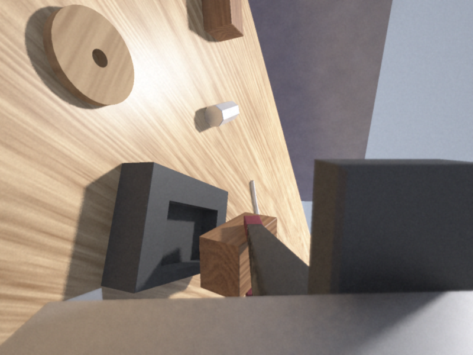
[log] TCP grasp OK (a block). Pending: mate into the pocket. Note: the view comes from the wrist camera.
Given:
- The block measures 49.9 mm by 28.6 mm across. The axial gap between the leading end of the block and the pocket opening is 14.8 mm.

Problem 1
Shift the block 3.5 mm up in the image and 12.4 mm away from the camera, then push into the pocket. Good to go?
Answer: No. That move goes the wrong way. Swing the block's tail end 7° up in the image and 6° away from the camera, pivoting on its leading end. Twist it 20° clockwise, as seen from its tail end. Move the block 3.5 mm up in the image and 12.4 mm toward the camera. Then guide it straight in.
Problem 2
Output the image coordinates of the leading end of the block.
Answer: [225, 244]
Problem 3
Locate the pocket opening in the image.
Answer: [194, 235]
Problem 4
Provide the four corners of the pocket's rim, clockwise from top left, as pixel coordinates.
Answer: [169, 200], [217, 210], [213, 261], [159, 273]
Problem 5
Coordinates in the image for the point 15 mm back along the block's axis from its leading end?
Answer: [246, 250]
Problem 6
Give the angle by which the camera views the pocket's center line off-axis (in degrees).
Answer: 59°
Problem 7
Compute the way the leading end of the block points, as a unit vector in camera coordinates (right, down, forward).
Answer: [-0.86, -0.08, 0.50]
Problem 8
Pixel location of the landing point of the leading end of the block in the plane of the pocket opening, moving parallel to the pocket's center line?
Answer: [203, 242]
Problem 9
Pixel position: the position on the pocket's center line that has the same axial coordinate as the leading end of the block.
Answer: [217, 237]
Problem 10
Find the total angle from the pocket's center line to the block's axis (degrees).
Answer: 9°
